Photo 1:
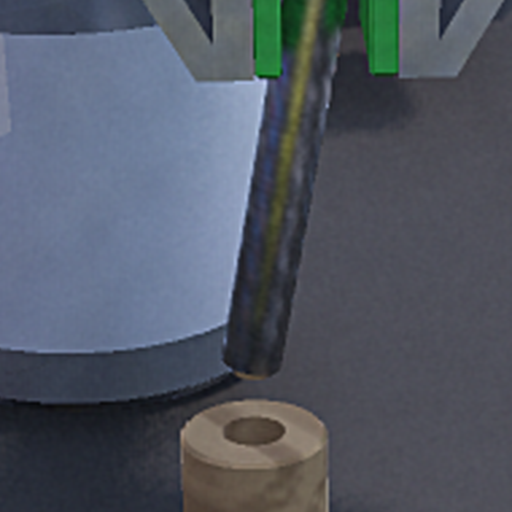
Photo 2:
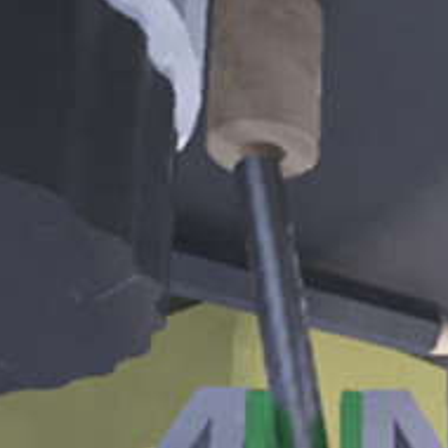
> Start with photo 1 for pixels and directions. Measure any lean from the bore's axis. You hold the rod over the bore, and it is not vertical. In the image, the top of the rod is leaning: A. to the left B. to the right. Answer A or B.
B
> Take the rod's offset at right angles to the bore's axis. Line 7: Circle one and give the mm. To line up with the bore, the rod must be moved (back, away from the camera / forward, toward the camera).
Forward, toward the camera, 5 mm
